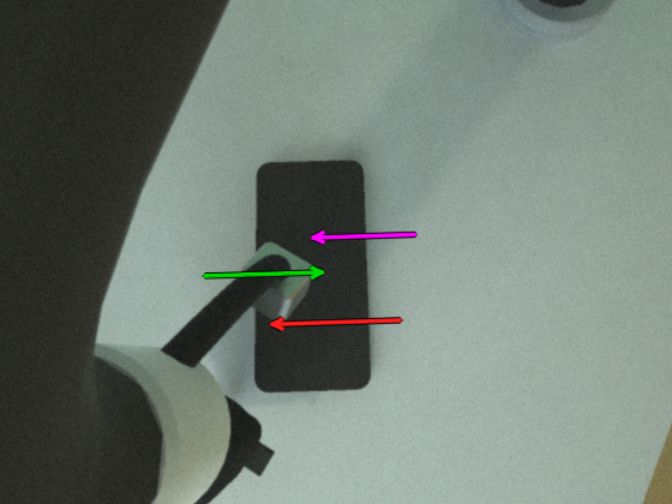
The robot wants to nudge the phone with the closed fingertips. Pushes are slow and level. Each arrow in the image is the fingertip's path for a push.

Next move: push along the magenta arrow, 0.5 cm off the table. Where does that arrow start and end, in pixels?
From [414, 234] to [313, 237]

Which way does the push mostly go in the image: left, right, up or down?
left

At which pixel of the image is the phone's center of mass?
[311, 271]

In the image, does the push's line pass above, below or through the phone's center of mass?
Above it

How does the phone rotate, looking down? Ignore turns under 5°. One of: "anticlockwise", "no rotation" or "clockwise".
anticlockwise
